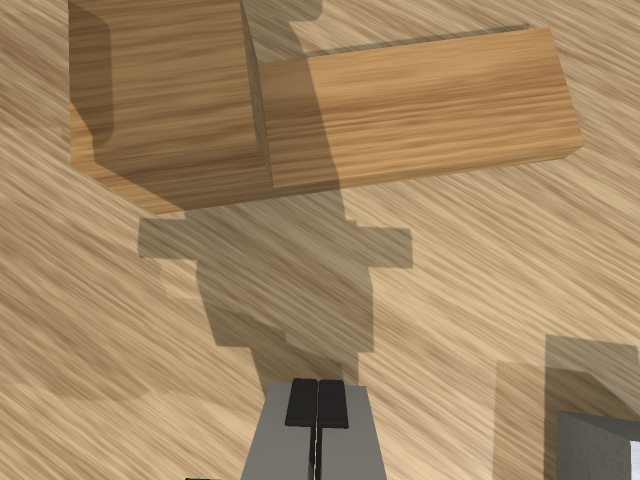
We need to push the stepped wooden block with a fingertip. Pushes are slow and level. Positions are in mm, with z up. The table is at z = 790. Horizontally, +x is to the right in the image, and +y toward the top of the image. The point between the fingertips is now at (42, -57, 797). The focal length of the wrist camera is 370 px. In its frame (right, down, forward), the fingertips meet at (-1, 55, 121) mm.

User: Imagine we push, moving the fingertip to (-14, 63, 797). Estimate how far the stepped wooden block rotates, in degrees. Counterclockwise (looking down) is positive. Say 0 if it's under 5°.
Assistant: -38
